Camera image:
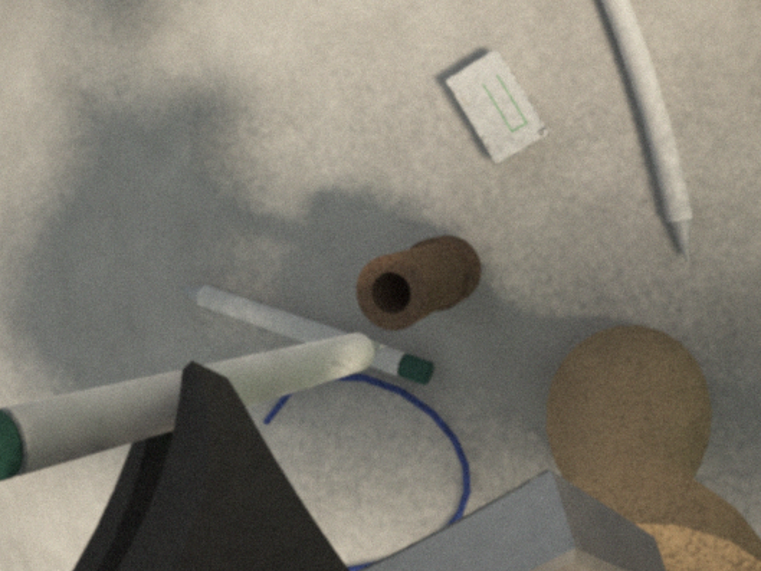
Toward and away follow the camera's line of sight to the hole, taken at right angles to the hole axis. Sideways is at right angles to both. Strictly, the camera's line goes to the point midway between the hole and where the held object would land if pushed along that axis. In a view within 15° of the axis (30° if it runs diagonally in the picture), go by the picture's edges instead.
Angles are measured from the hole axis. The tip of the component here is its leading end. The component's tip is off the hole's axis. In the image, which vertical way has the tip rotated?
Down
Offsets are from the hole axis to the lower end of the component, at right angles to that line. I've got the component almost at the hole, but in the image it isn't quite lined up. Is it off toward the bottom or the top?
bottom
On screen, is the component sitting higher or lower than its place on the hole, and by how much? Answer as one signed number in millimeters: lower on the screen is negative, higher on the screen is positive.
-11.4 mm
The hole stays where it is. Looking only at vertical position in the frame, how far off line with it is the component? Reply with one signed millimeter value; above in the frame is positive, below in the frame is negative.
-11.4 mm
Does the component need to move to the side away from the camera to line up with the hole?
No
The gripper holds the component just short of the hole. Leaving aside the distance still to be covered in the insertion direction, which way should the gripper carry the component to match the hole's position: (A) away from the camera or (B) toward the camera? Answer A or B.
B
